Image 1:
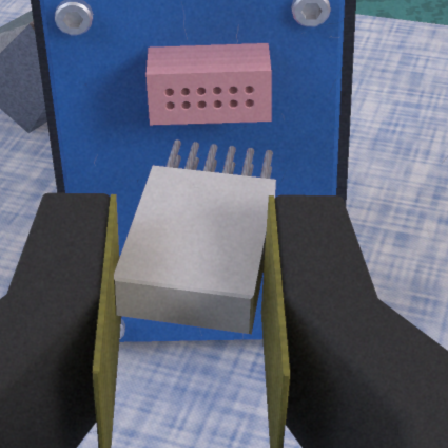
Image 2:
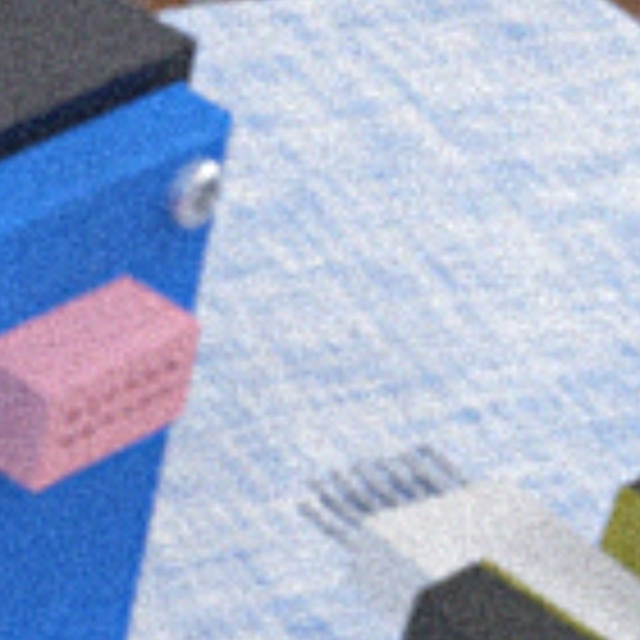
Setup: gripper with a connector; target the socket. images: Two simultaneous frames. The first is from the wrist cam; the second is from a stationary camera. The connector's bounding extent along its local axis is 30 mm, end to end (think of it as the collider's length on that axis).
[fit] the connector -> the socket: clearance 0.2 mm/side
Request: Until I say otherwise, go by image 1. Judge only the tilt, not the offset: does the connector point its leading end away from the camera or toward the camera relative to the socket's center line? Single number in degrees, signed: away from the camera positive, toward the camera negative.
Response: 0

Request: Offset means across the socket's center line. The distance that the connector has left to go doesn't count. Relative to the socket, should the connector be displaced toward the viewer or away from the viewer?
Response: Away from the viewer

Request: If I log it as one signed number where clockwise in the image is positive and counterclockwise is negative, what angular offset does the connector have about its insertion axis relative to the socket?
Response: 3°

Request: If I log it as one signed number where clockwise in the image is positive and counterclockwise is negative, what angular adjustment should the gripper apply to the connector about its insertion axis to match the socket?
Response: -3°
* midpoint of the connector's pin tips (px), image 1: (222, 155)
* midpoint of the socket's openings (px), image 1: (209, 98)
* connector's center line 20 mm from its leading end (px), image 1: (197, 250)
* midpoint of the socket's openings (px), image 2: (119, 406)
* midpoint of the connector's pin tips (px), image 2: (361, 476)
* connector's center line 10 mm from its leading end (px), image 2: (442, 541)
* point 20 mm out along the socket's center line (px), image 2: (300, 517)
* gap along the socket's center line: 23.8 mm
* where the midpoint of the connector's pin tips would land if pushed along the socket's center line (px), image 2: (144, 344)
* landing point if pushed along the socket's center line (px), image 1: (220, 67)
